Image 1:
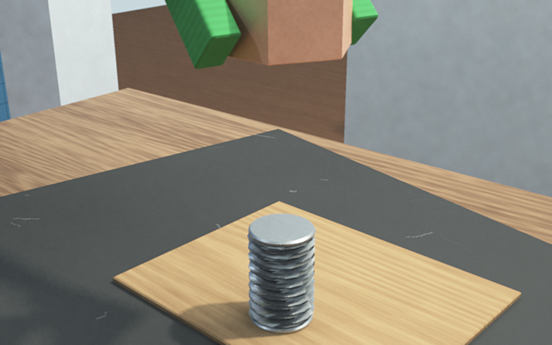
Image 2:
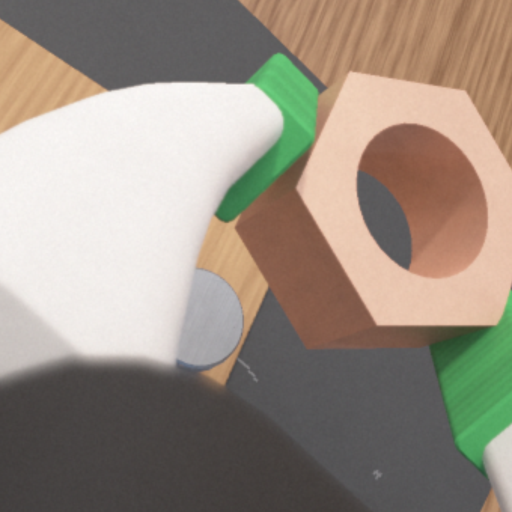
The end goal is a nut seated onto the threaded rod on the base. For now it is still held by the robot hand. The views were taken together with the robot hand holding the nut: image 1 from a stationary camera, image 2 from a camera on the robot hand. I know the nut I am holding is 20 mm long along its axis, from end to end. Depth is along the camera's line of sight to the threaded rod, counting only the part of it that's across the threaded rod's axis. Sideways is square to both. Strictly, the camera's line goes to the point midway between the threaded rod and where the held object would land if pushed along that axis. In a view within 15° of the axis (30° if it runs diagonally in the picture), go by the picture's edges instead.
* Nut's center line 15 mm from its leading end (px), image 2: (404, 209)
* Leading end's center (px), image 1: (284, 48)
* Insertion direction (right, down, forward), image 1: [0.00, 0.92, 0.38]
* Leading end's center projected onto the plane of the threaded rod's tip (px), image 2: (204, 311)
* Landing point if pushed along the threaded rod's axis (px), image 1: (284, 229)
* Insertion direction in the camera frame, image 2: [-0.51, 0.27, 0.82]
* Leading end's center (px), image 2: (352, 235)
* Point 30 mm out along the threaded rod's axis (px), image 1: (281, 145)
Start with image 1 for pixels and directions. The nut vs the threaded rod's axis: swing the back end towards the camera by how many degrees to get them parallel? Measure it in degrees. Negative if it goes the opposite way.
0
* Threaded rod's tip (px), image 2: (198, 316)
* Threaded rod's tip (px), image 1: (281, 227)
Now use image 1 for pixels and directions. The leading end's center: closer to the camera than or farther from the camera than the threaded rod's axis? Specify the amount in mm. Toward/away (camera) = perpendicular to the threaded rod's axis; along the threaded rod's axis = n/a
1.8 mm closer
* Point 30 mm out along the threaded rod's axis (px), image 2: (259, 285)
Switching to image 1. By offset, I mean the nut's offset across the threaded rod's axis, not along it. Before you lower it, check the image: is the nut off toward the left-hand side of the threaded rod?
No
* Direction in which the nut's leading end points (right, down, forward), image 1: [0.01, 0.92, 0.38]
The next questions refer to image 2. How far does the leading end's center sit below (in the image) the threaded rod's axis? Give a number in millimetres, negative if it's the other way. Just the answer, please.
-0.4
